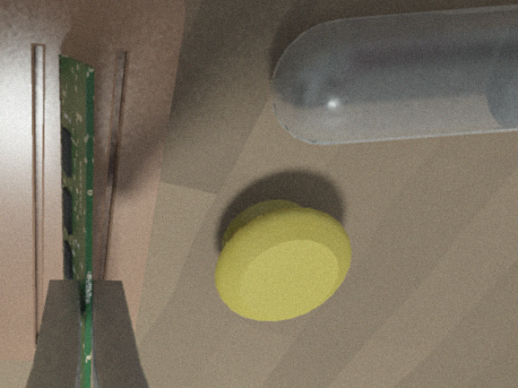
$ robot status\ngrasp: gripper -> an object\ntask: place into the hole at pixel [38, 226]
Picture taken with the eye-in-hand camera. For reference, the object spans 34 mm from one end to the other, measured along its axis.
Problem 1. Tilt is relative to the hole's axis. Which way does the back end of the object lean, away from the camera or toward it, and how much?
Toward the camera, 10.3 degrees.
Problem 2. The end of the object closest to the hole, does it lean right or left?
It leans left.
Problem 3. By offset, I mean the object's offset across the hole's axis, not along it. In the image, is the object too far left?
No
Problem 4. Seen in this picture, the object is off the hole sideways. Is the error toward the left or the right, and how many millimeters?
Toward the right, 8.2 mm
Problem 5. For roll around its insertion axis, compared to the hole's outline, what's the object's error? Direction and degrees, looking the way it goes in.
Counterclockwise 2.2°
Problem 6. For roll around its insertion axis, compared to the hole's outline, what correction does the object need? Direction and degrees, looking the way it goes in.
Clockwise 2.2°
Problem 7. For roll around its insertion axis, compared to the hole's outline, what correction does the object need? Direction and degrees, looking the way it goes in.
Clockwise 2.2°
